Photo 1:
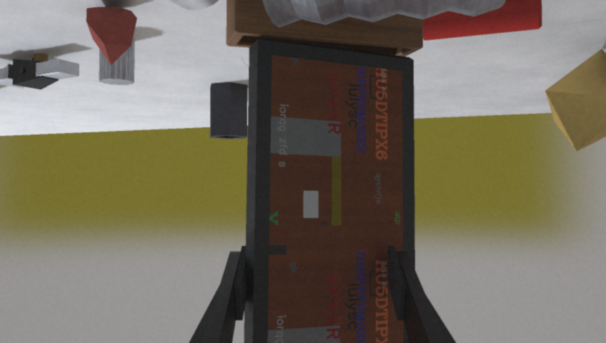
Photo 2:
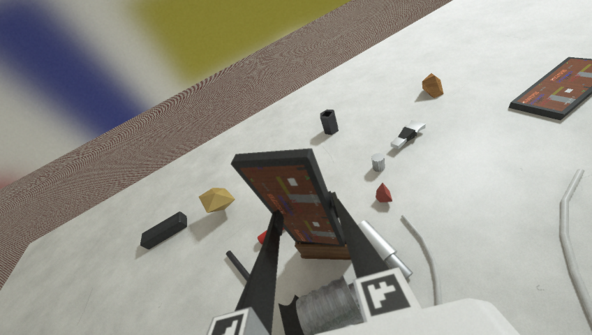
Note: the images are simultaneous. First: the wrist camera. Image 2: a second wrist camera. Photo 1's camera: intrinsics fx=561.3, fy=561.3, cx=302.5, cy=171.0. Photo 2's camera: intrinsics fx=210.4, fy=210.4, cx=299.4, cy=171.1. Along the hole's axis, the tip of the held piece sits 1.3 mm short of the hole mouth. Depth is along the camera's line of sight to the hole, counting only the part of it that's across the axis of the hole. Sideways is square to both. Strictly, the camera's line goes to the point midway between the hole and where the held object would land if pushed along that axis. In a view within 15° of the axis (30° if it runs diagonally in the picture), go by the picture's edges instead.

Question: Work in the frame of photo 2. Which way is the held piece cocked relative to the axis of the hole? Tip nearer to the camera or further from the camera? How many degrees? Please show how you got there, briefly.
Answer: Tip at [319, 240]
50 mm back along its center line: [305, 216]
If it were straight, that would be at [304, 214]
The difference has a component of 2.4 px nearer to the camera
At about 1.02 px/mm, that's 2.4 / 1.02 = 2.4 mm
Its back end leans asin(2.4 / 50) = 3° that way, so its tip points further from the camera
Final answer: 3° further
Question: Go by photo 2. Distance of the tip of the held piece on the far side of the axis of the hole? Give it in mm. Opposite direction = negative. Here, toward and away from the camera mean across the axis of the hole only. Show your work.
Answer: Photo 2: tip at [319, 240], hole at [322, 239]
Photo 1: tip at [334, 50], hole at [325, 47]
Let g be the gap along the axis, d the offset away from photo 2's camera, and s the offset to the right in photo 2
s ≈ -2.7 mm
In photo 2 it looks 0.3 mm out along the axis: 0.47 g + 0.88 d + 0.01 s = 0.3
In photo 1 it looks 1.0 mm out along the axis: 0.97 g + 0.24 d + 0.06 s = 1.0
Solving: g = 1.3 mm, d = -0.3 mm
Final answer: -0.3
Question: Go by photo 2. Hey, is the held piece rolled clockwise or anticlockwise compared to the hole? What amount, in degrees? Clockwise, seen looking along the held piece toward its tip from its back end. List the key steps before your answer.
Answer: Across its tip, its midline runs from [297, 238] to [344, 242]
Matched to the hole, that would run from [297, 240] to [344, 240]
So it's rolled about 5° clockwise
Final answer: 5° clockwise
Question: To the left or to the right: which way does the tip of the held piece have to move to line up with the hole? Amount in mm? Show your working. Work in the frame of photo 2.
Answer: Tip at [319, 240], hole at [322, 239]
Gap along the axis ≈ 1.3 mm
Pushed straight in, it lands at [320, 241]
Its miss has a component of 2.8 px to the left
Scale that way ≈ 1.02 px/mm
Offset = 2.8 / 1.02 = 2.7 mm
Final answer: 2.7 mm right
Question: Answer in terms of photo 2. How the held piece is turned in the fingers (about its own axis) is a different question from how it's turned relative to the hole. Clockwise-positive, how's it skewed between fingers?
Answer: +22°
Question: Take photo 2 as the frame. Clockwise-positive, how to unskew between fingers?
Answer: -22°
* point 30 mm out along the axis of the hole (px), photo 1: [325, 147]
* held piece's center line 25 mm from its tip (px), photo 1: [333, 134]
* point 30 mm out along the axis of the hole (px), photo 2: [314, 224]
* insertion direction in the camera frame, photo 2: [0.32, 0.65, 0.69]
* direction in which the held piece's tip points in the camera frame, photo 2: [0.30, 0.62, 0.72]
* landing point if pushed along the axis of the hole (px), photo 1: [334, 46]
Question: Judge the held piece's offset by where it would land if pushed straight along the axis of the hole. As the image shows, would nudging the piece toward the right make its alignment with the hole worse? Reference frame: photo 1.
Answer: Yes
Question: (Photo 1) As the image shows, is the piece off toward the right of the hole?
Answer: Yes
